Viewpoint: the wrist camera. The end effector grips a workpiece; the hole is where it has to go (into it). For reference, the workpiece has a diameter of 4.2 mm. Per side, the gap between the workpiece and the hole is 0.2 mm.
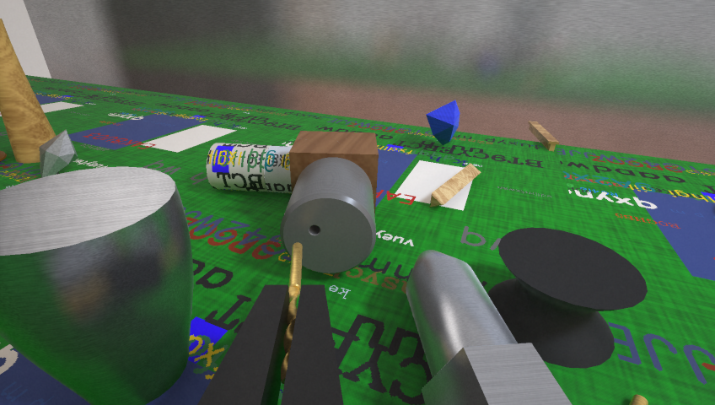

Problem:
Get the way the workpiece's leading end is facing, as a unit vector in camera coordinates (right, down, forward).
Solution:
[-0.12, -0.39, 0.91]
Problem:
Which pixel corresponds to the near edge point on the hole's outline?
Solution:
[315, 225]
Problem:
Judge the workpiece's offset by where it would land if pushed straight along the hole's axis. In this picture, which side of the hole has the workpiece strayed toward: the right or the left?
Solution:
It has strayed toward the left.
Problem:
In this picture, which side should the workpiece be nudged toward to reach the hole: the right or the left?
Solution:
It should be nudged toward the right.
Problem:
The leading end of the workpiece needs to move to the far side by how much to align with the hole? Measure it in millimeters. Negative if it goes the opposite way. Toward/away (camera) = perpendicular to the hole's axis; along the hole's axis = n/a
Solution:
-5
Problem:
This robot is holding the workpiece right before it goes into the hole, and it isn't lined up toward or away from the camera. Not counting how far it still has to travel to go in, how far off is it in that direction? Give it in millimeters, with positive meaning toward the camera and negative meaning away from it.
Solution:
-5 mm
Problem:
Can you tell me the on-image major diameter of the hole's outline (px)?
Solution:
11
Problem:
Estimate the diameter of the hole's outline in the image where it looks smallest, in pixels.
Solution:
9
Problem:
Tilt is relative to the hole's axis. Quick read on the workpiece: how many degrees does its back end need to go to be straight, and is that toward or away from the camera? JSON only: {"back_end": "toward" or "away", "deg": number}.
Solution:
{"back_end": "away", "deg": 6}
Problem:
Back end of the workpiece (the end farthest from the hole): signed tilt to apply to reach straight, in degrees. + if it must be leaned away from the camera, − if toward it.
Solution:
6°
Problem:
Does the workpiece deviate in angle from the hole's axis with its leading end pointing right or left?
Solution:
Left
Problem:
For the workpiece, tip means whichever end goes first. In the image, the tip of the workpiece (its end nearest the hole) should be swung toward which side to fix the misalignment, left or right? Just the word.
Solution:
right
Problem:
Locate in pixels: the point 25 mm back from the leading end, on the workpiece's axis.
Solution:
[295, 282]
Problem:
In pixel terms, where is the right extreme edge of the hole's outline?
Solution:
[319, 231]
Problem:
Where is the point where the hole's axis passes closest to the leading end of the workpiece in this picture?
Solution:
[312, 240]
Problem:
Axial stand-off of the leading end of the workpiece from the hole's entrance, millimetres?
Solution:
8 mm
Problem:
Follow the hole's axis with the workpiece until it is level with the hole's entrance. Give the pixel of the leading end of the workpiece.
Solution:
[300, 236]
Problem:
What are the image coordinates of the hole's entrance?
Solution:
[314, 230]
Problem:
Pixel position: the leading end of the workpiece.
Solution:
[297, 246]
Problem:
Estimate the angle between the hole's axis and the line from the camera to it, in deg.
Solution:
33
